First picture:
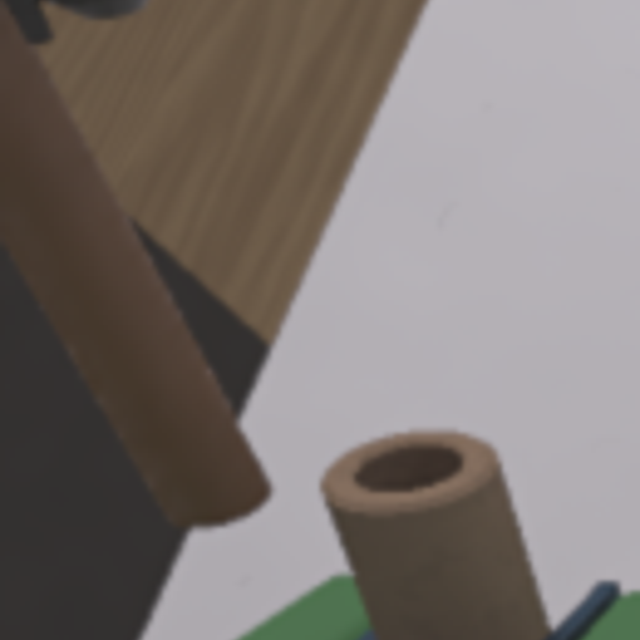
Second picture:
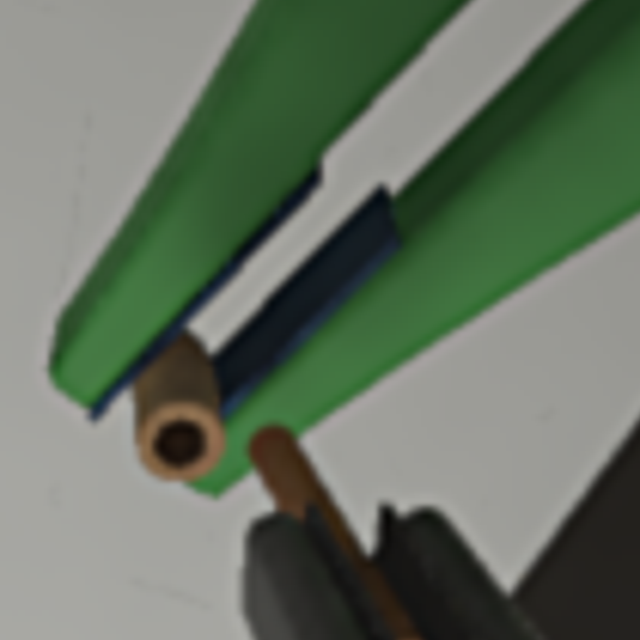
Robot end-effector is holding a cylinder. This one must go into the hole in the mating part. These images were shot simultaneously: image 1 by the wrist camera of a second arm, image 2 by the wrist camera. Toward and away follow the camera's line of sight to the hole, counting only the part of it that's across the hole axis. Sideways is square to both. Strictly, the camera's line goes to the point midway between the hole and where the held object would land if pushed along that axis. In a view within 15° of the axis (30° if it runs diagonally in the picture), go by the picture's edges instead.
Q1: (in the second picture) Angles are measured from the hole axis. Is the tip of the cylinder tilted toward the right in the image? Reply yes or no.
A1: no
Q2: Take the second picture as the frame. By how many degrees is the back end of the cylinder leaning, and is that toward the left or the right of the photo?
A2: 6.2°, toward the right.
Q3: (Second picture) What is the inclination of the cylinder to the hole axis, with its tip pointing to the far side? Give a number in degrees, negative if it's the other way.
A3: +1.4
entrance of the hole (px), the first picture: (408, 466)
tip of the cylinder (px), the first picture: (220, 500)
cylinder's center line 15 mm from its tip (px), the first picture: (85, 264)
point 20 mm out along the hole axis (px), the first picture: (297, 136)
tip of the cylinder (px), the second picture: (272, 447)
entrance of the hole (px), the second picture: (180, 444)
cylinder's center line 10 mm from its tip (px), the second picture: (294, 485)
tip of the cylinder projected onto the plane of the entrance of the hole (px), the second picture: (271, 444)
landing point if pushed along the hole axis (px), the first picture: (224, 510)
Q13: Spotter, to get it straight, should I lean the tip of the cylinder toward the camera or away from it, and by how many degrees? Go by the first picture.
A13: Toward the camera, 3.0°
